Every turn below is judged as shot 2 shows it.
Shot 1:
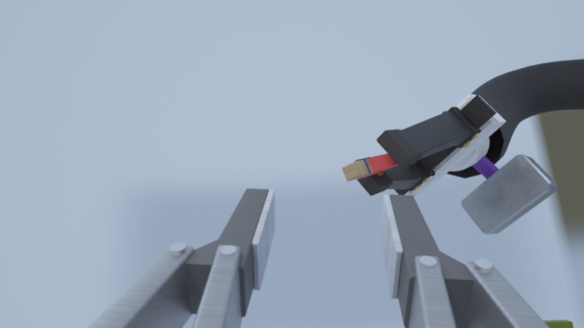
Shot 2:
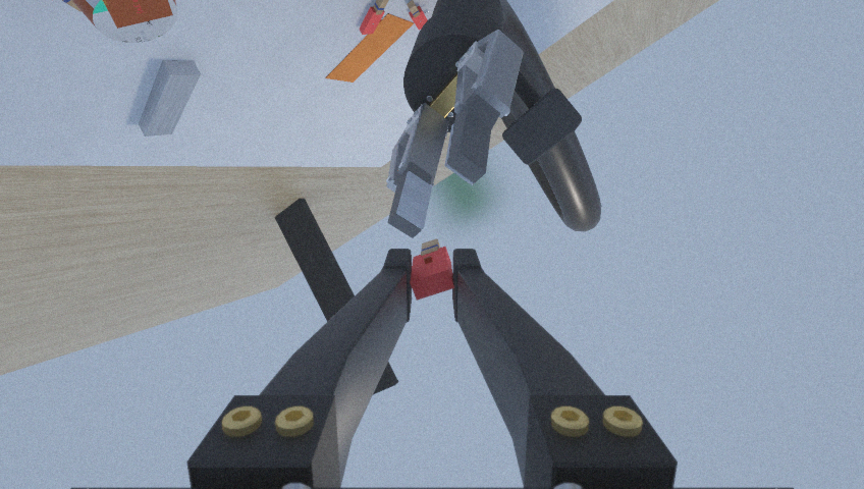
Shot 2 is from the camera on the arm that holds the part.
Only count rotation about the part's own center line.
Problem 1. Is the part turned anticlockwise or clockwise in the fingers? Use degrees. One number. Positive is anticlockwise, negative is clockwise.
19

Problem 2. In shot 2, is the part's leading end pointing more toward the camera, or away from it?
Away

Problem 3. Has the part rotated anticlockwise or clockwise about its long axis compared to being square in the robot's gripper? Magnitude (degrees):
Anticlockwise, 19 degrees

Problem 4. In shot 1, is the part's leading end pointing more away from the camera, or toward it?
Toward
